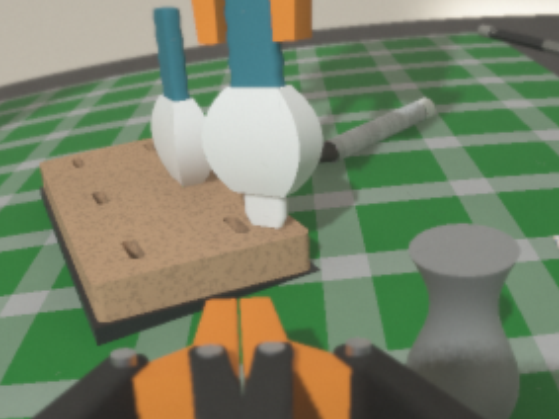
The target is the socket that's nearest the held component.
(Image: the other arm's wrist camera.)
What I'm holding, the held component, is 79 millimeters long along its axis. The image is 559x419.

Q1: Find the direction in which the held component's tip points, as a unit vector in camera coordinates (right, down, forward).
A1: [0.08, 0.89, 0.45]
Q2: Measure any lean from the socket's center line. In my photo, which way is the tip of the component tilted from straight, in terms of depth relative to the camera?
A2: Toward the camera
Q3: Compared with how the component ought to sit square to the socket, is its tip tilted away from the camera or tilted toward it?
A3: Toward it
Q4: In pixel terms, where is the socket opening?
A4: (236, 224)
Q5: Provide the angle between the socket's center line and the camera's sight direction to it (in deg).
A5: 67°
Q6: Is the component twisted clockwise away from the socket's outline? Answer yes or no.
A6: No
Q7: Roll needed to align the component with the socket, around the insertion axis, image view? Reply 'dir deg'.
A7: cw 35
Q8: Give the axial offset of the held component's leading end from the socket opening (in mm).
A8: 0.4 mm
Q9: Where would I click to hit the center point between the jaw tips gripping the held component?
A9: (254, 40)
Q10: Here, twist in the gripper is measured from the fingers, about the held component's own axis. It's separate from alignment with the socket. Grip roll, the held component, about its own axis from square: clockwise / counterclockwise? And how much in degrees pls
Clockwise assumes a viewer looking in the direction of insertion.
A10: Clockwise, 7°
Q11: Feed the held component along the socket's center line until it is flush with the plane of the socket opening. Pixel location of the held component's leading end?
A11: (267, 226)
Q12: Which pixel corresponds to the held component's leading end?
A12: (266, 224)
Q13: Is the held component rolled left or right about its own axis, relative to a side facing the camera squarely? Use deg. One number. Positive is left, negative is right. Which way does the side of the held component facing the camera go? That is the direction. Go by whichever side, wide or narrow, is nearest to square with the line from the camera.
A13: +33
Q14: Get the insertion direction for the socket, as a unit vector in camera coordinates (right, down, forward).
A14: [0.10, 0.85, 0.52]
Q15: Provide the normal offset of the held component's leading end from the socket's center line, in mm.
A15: 10.3 mm
